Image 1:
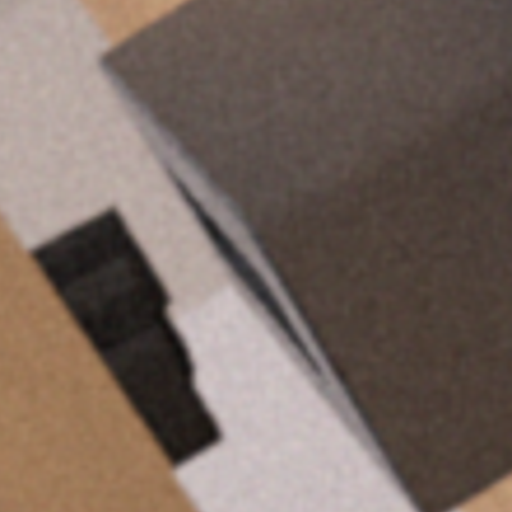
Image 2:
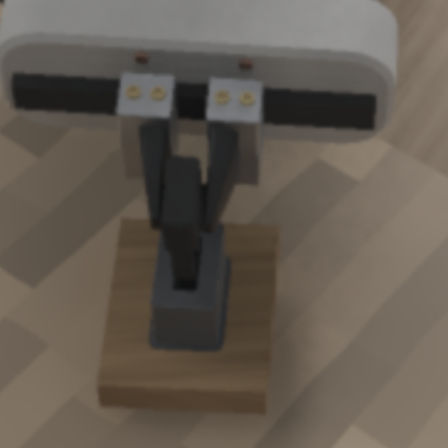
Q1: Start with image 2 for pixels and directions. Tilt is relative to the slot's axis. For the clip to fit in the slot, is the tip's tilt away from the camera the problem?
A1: Yes

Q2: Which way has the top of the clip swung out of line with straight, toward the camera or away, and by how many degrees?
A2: Toward the camera, 7°

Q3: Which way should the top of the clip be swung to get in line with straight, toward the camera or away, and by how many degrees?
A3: Away from the camera, 7°
